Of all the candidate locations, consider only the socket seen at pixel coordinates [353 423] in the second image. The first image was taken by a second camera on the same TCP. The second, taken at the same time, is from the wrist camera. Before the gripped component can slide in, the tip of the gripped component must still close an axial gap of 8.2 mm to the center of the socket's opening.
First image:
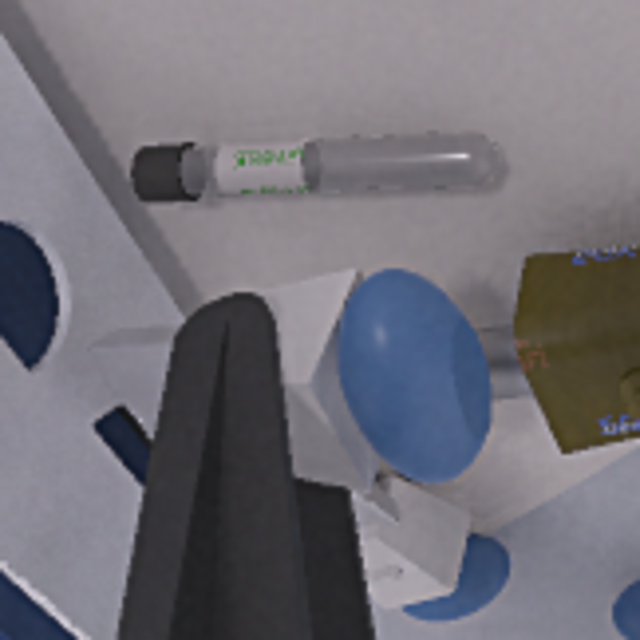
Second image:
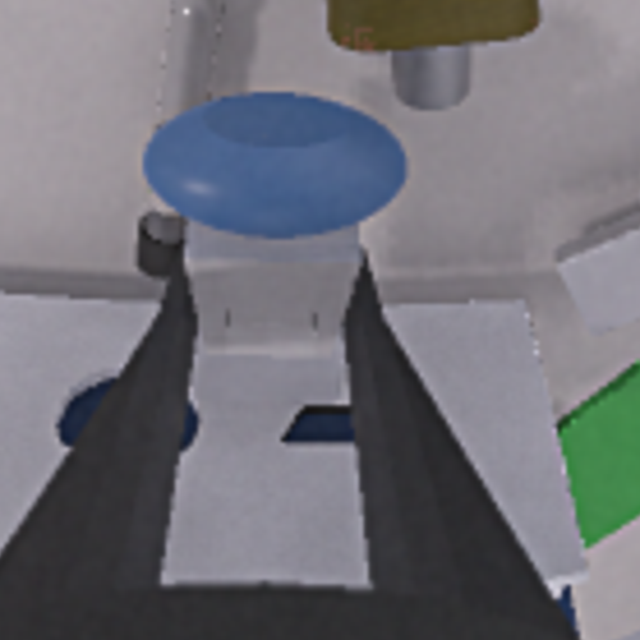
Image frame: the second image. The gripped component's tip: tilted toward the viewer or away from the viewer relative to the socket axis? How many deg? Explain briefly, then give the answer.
If it were straight, the gripped component would be seen about 39° from end-on
It's seen about 37° from end-on
Its rear end leans 39 - 37 = 2° toward the viewer, so its tip points away from the viewer
Answer: 2° away
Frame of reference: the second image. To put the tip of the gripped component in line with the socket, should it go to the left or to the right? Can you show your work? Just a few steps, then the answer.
Tip at (265, 384), socket at (353, 423)
Gap along the axis ≈ 8.2 mm
Pushed straight in, it lands at (265, 409)
Its miss has a component of 89.3 px to the left
Scale that way ≈ 4.93 px/mm
Offset = 89.3 / 4.93 = 18.1 mm
Answer: Right
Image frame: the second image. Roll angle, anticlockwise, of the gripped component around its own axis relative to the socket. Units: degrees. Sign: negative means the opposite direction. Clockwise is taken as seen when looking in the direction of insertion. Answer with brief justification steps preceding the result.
Across its tip, its midline runs from (197, 382) to (333, 385)
Matched to the socket, that would run from (197, 382) to (333, 385)
So it's rolled about 0°
Answer: 0
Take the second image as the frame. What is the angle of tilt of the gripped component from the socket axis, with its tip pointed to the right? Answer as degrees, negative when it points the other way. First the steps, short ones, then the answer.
Tip at (265, 384)
50 mm back along its center line: (273, 209)
If it were straight, that would be at (268, 200)
The difference has a component of 6.3 px to the right
At about 5.91 px/mm, that's 6.3 / 5.91 = 1.1 mm
Its rear end leans asin(1.1 / 50) = 1° that way, so its tip points to the left
Answer: -1
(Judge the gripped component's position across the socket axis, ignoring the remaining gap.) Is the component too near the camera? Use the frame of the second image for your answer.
No
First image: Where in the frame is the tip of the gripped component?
(132, 380)
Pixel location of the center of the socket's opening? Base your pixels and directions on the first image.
(137, 451)
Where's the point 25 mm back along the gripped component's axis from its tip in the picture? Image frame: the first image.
(237, 381)
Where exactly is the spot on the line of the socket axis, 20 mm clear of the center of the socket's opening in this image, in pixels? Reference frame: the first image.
(215, 452)
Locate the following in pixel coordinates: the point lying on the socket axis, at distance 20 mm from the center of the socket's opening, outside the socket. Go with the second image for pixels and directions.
(360, 362)
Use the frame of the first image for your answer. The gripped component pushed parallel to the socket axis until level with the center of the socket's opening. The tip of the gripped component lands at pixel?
(101, 382)
